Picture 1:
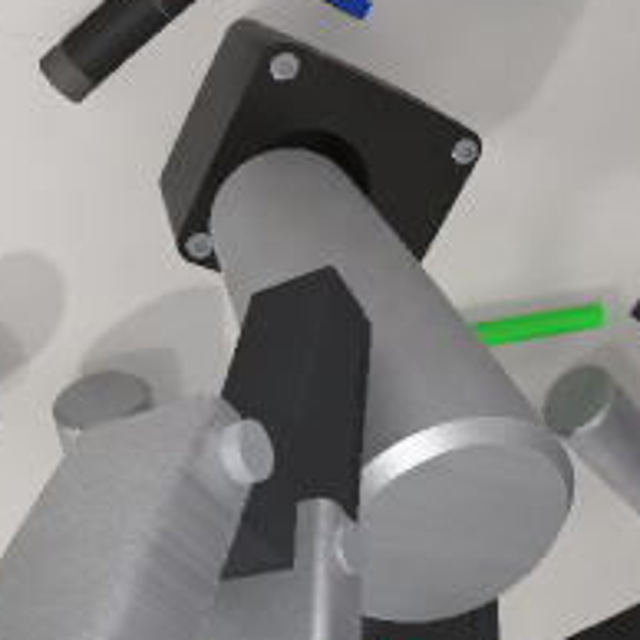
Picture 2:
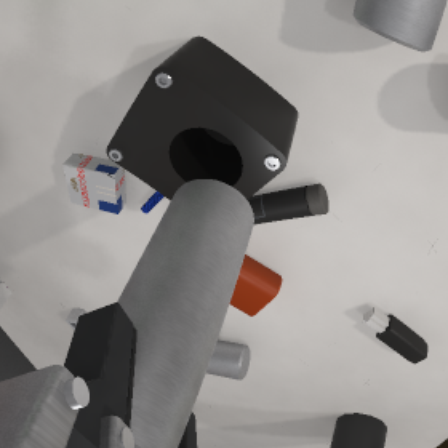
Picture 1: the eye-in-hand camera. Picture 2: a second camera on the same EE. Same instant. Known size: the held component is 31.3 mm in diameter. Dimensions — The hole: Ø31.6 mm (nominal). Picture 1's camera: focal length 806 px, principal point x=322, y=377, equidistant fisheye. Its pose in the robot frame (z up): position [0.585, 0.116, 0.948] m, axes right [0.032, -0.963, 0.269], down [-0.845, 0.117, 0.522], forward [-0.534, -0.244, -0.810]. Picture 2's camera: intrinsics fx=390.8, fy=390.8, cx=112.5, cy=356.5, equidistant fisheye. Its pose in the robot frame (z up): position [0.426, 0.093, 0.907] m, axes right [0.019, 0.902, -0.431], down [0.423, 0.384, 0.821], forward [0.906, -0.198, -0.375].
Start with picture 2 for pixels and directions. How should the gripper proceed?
Shift the held component 11.7 mm left and 1.3 mm to the near side. Then slide it straight in.
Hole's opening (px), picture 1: x=306, y=192
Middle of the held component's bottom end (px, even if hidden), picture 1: x=284, y=217
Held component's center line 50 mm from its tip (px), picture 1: x=348, y=337
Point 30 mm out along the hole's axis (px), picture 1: x=343, y=239
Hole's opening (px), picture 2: x=205, y=160
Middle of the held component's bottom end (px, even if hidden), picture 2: x=213, y=210
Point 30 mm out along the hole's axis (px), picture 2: x=181, y=202
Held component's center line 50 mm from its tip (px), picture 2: x=170, y=314
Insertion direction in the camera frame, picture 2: [0.43, -0.82, 0.37]
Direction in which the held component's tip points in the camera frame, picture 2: [0.40, -0.82, 0.40]
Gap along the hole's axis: 24.5 mm
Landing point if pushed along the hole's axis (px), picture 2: x=229, y=176
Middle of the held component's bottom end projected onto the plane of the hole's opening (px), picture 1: x=260, y=181
